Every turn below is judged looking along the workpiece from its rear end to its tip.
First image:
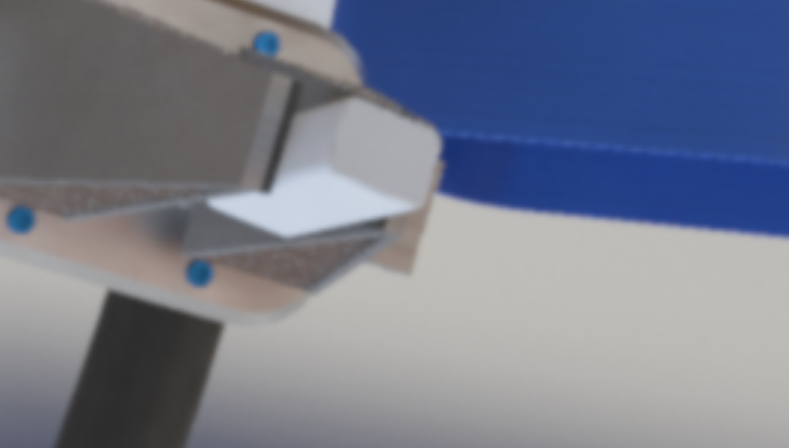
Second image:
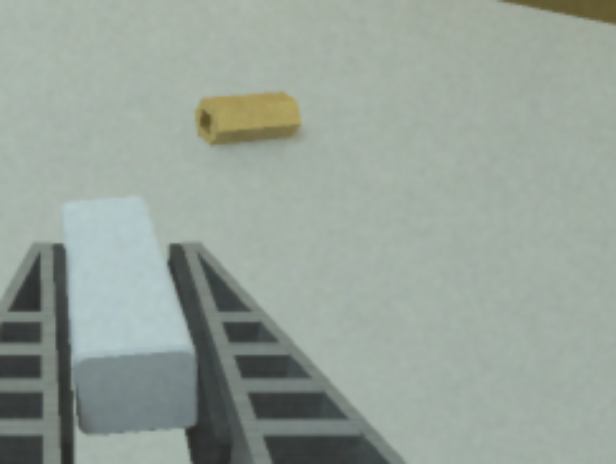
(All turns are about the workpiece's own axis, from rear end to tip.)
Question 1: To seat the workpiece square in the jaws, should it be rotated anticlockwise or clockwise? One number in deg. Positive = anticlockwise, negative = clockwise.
-5

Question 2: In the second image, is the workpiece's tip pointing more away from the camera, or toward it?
Away
